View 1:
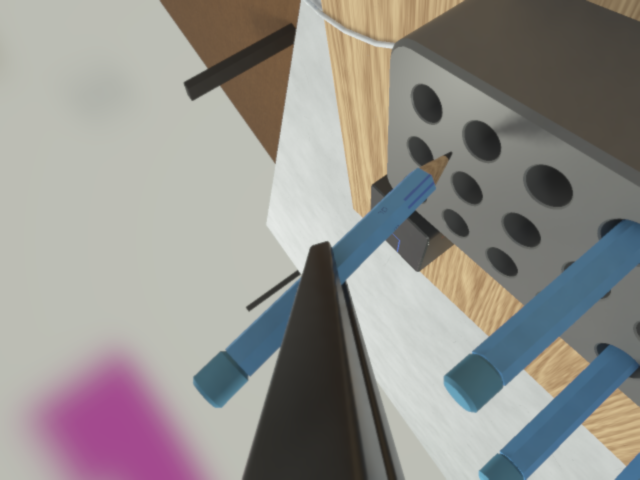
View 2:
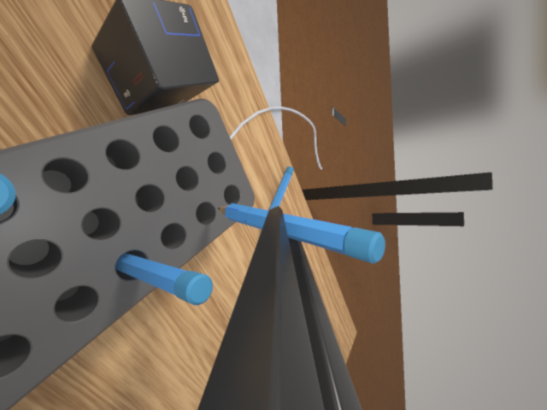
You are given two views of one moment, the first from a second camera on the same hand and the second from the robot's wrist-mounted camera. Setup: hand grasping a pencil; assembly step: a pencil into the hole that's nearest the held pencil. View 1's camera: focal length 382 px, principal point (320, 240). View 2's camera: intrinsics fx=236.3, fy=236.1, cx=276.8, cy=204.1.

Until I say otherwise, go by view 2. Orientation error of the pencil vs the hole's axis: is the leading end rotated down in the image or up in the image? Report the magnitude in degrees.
8° up
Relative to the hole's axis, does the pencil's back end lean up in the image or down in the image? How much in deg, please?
8° down
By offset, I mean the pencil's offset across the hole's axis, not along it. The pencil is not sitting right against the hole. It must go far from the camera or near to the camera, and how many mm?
Near to the camera, by 2.8 mm.
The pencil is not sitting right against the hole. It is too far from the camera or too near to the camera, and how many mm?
Too far from the camera, by 2.8 mm.
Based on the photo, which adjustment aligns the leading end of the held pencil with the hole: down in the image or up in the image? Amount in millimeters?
3.0 mm down
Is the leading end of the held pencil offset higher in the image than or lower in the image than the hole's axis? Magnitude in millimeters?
3.0 mm higher
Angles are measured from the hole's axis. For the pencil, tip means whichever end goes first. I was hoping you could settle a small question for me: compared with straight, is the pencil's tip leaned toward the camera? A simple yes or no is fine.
No
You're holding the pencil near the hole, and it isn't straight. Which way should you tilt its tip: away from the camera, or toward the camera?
toward
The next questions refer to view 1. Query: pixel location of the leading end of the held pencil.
(451, 152)
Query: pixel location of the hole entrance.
(480, 142)
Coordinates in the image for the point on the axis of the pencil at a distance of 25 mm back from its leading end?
(406, 196)
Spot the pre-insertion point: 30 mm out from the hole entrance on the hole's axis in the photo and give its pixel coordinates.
(414, 189)
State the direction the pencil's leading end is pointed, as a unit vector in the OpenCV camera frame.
[0.69, -0.64, 0.34]
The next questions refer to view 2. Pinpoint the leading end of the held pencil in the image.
(218, 208)
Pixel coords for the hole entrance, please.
(206, 213)
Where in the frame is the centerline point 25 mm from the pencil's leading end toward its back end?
(239, 213)
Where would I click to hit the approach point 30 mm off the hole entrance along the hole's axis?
(235, 212)
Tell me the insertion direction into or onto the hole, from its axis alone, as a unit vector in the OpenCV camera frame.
[-0.76, 0.03, 0.65]
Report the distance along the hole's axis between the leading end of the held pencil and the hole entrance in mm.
9.5 mm
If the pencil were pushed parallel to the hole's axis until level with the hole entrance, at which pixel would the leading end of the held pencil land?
(210, 208)
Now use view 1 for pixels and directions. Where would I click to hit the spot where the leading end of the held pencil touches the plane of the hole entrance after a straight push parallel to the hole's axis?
(471, 138)
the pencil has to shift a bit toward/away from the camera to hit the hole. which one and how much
toward, 2.9 mm
